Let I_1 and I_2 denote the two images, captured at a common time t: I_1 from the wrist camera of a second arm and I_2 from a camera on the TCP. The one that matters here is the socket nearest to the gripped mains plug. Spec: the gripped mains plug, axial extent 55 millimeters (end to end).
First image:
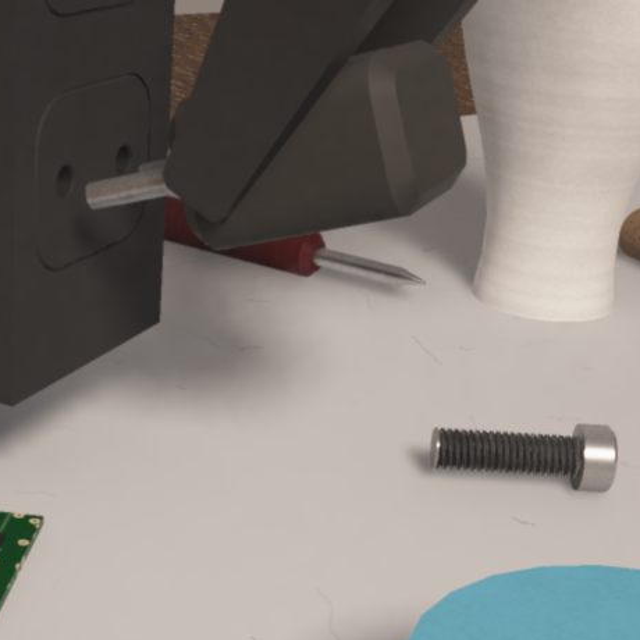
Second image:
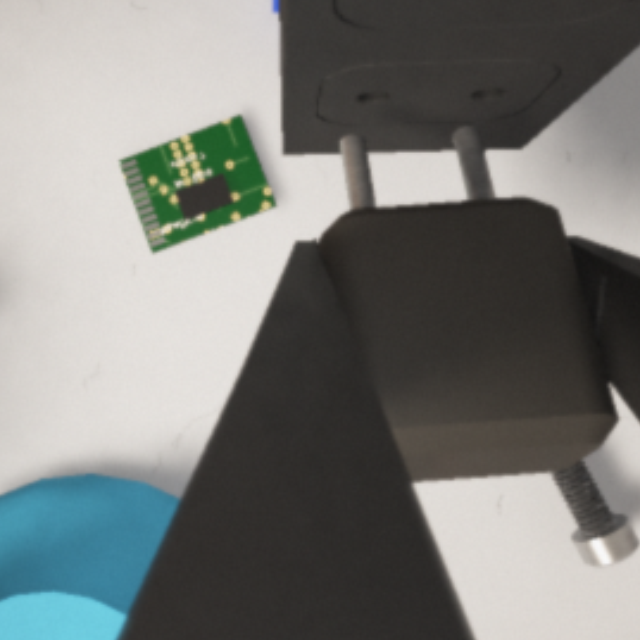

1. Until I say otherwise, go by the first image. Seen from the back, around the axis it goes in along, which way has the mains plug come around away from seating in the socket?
Clockwise
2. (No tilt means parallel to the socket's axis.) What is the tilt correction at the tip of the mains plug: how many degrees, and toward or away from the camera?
2° toward the camera
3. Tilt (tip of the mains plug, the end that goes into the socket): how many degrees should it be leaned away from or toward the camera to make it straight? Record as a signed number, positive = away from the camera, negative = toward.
-2°
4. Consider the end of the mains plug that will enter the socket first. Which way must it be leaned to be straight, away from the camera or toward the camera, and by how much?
Toward the camera, 2°
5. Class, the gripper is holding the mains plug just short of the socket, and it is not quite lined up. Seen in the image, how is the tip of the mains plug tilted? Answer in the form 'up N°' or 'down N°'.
down 20°
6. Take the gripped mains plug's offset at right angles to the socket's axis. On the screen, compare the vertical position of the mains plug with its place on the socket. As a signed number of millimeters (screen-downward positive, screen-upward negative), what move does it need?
-2.0 mm
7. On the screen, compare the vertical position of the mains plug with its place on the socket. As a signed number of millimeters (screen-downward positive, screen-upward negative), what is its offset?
+2.0 mm
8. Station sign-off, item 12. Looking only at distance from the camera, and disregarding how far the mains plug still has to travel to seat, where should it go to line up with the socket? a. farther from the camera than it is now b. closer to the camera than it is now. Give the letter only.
a
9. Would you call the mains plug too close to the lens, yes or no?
Yes
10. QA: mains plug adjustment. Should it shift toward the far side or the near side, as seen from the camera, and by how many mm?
Far side, 3.2 mm
